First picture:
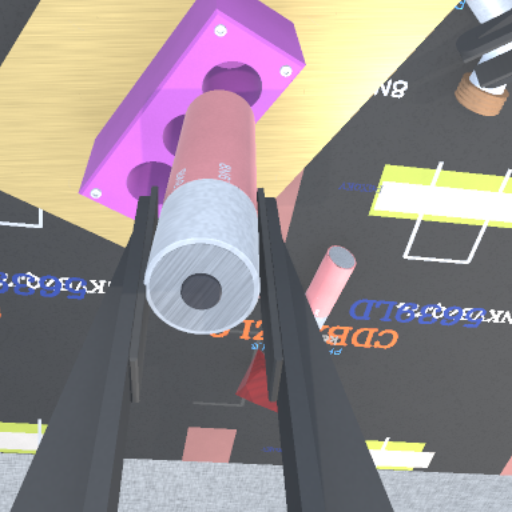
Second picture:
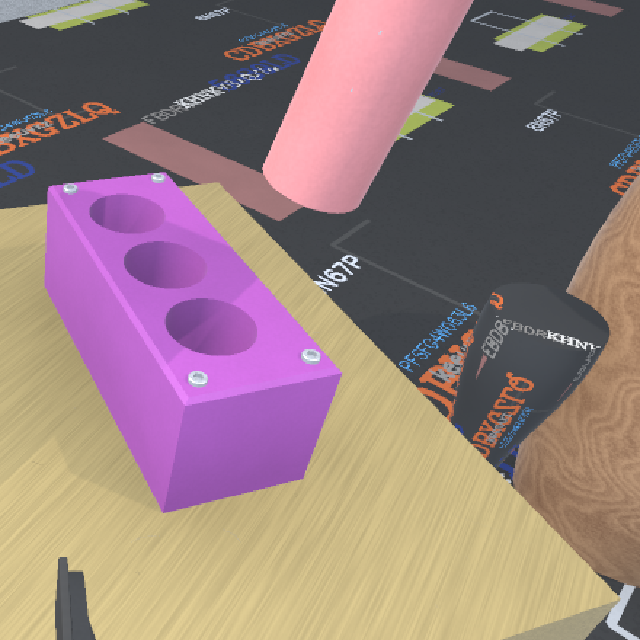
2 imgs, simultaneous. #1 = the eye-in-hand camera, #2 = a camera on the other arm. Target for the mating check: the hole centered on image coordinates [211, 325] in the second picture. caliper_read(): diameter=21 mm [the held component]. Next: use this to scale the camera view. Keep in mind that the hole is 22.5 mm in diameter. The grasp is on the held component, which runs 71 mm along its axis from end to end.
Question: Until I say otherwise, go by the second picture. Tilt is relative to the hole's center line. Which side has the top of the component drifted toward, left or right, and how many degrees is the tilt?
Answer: Right, 10°
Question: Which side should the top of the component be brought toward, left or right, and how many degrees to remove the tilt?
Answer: Left, 10°
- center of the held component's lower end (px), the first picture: (219, 122)
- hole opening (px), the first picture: (232, 87)
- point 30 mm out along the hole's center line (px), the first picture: (234, 135)
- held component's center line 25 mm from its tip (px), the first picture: (215, 163)
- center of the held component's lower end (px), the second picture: (310, 184)
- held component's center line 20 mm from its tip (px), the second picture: (355, 95)
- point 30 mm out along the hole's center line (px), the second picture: (234, 218)
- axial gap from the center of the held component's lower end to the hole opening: 40.8 mm
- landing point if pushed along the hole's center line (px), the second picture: (268, 337)
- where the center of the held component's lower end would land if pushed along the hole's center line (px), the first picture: (218, 57)
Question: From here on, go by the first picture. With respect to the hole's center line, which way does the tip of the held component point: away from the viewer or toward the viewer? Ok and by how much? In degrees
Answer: away, 10°
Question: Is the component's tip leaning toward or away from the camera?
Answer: It's leaning away from the camera.
